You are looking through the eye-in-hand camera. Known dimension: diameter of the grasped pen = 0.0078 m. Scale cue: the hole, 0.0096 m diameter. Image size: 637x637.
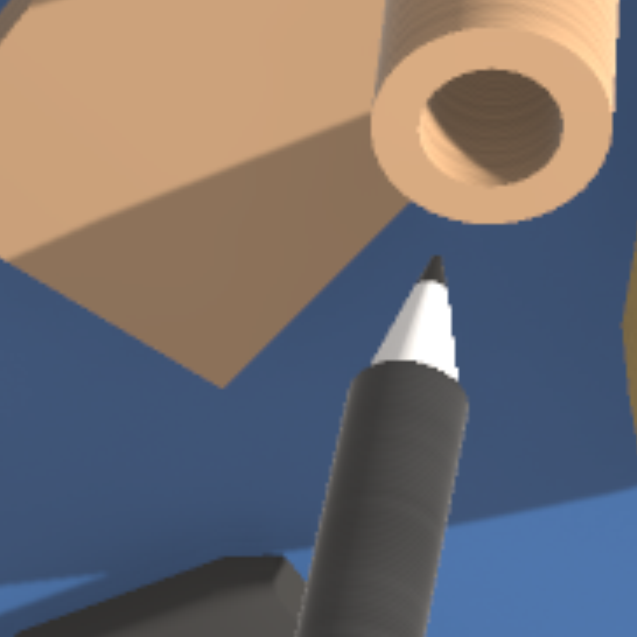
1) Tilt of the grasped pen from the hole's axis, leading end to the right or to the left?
right
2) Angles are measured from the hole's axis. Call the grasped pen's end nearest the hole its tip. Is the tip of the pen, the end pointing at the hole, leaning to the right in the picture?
Yes
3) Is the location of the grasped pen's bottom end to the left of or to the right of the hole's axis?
left
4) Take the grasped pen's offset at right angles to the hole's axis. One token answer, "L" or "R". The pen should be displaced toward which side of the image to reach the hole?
R
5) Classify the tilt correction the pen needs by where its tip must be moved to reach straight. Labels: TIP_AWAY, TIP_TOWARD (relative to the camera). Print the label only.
TIP_AWAY
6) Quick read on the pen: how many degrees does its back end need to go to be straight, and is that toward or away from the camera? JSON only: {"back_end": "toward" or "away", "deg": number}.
{"back_end": "toward", "deg": 6}
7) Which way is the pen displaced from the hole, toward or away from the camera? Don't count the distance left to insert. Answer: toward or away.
away
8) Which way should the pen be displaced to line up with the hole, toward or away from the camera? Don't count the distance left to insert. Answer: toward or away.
toward
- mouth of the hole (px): (490, 128)
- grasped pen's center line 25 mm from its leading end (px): (376, 557)
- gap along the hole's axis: 8.8 mm
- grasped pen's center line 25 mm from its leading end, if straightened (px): (410, 532)
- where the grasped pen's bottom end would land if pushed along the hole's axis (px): (445, 171)
